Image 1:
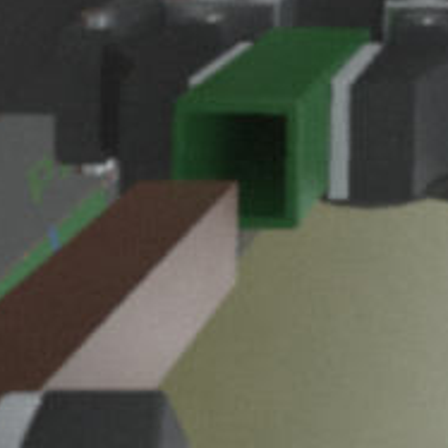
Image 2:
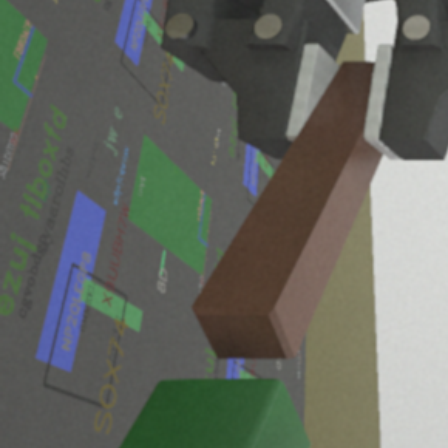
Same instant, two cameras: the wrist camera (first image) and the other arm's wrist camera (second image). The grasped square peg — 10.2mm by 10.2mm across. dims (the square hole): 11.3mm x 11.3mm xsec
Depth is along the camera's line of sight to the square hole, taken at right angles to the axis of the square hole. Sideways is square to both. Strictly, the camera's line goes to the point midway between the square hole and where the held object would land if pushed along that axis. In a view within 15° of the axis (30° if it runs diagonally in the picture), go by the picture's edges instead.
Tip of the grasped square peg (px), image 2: (242, 337)

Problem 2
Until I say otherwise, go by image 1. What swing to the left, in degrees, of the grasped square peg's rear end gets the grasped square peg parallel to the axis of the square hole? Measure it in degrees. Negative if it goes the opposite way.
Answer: 0

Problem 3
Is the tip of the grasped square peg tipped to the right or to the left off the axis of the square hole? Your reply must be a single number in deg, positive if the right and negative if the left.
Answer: 0
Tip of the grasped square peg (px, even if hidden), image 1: (189, 229)
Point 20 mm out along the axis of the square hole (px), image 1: (153, 247)
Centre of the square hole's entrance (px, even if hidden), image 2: (239, 412)

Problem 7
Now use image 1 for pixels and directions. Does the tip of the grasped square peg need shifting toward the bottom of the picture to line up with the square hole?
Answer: No

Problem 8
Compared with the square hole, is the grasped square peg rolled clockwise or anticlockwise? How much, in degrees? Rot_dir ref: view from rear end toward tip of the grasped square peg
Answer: 1° anticlockwise
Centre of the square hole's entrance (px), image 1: (235, 165)
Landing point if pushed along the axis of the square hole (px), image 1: (216, 200)
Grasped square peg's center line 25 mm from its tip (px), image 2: (317, 194)
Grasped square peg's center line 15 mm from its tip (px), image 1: (119, 302)
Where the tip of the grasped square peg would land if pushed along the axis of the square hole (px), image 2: (213, 393)
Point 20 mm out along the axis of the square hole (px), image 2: (304, 274)

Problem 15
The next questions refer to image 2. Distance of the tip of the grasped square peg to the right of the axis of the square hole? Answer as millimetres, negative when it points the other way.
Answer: -3.6

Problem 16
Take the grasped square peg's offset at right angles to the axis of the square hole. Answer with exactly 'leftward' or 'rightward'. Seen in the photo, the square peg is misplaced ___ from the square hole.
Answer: leftward
